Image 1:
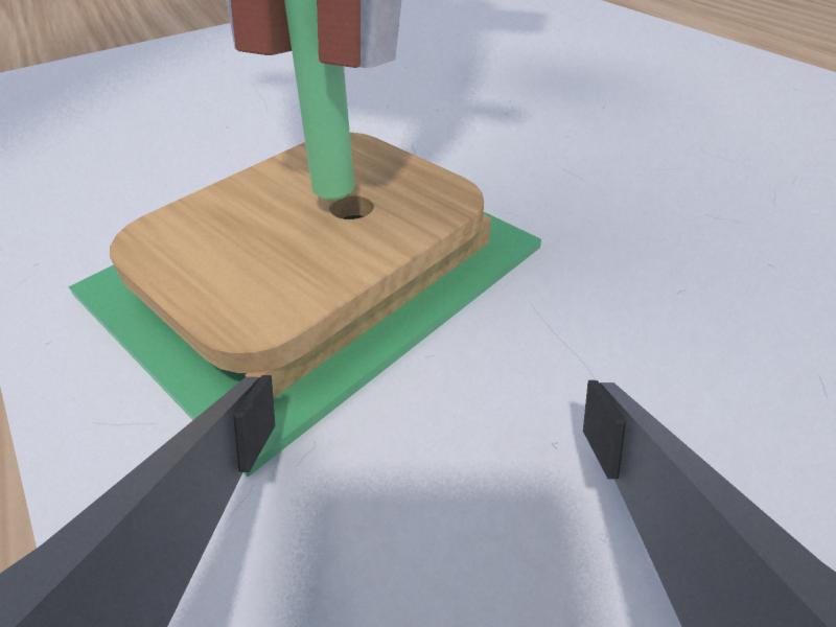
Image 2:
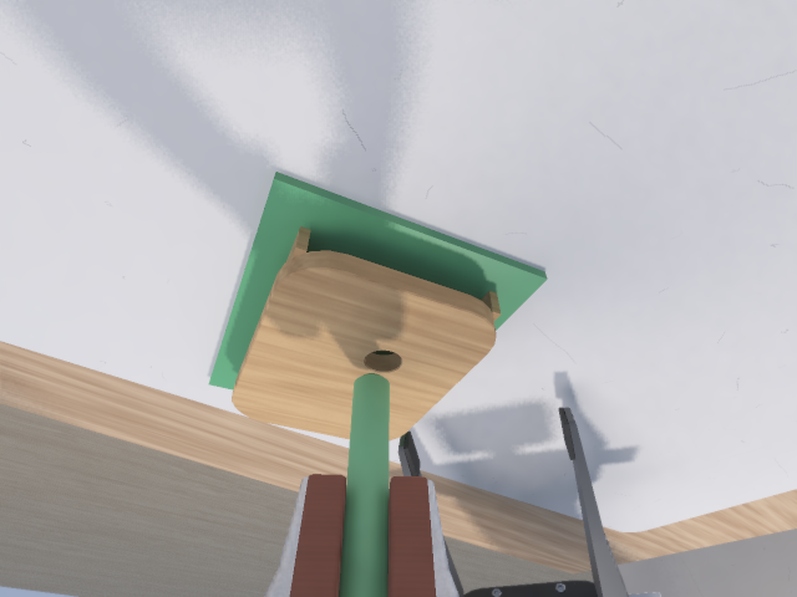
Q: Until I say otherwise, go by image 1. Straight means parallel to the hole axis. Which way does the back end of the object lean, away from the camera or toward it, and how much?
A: Away from the camera, 2 degrees.
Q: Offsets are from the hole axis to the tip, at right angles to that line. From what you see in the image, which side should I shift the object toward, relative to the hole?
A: The right
